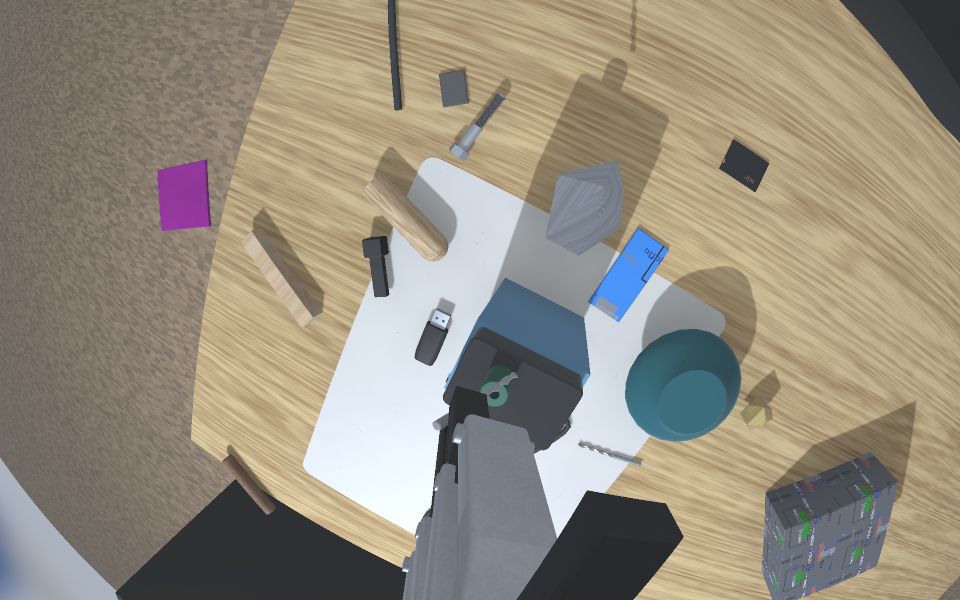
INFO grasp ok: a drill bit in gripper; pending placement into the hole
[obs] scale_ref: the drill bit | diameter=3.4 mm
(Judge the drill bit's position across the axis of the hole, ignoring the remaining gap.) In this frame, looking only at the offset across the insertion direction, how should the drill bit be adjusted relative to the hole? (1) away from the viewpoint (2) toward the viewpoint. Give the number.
1

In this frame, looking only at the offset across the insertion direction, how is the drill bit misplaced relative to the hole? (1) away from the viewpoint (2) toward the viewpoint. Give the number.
2

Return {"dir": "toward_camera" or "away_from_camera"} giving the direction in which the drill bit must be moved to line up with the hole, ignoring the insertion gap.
{"dir": "away_from_camera"}

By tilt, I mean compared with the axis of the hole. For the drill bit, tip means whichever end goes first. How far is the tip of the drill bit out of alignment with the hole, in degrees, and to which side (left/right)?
20 degrees, right

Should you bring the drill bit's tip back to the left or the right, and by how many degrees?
The left, 20°

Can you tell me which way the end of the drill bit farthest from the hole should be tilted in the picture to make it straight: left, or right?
Right

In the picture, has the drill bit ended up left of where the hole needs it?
No
